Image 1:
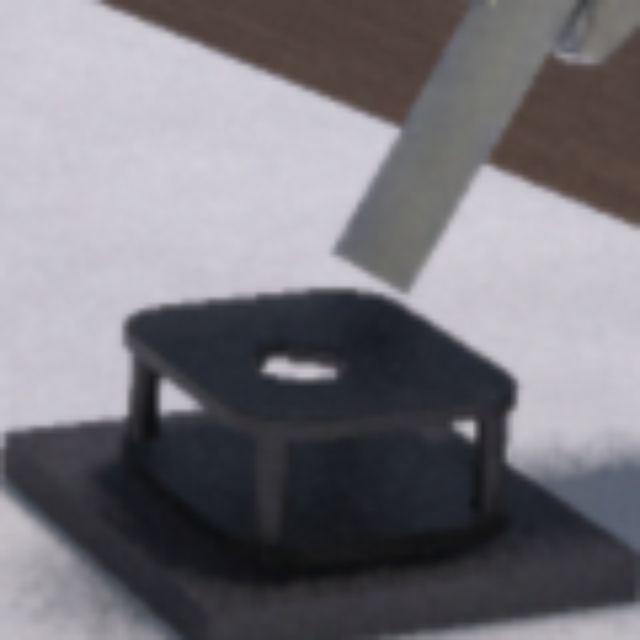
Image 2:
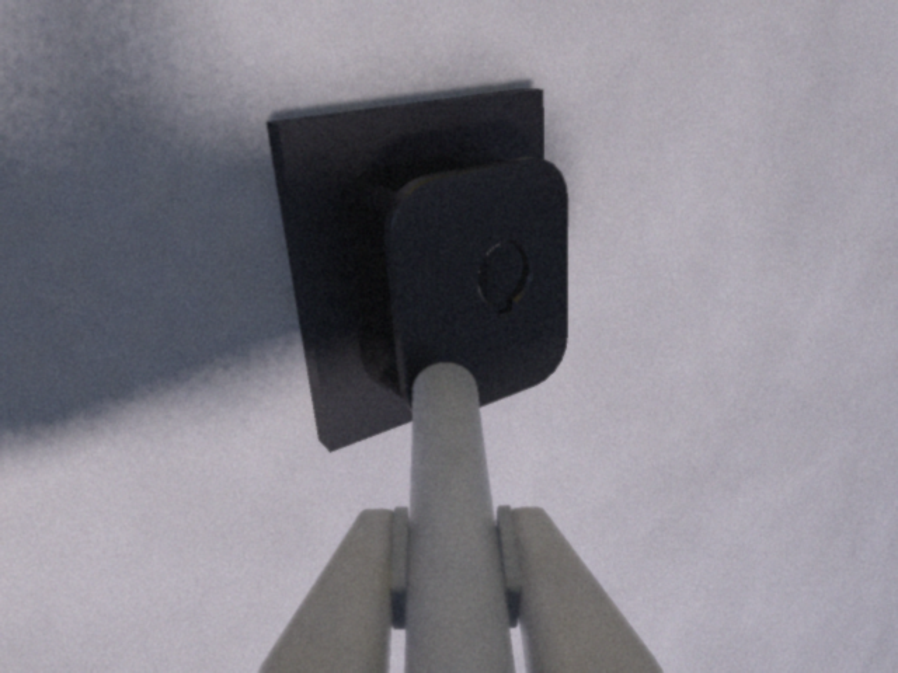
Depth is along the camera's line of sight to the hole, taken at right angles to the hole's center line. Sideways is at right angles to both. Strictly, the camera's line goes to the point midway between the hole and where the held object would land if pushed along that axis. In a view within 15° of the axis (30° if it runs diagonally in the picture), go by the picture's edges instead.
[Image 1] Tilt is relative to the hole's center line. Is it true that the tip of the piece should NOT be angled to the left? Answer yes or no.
yes
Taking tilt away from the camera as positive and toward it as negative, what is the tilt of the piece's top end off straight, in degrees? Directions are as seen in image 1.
+17°
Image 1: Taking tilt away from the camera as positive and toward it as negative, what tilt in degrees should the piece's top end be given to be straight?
-17°
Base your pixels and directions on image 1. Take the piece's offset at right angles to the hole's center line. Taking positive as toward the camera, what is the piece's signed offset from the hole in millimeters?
-28 mm
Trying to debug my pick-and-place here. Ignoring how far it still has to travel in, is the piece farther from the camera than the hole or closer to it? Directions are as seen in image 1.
Farther
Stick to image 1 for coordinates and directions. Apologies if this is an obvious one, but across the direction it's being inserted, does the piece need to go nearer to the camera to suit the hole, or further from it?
nearer
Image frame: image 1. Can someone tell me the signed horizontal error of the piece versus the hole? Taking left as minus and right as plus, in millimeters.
+10 mm
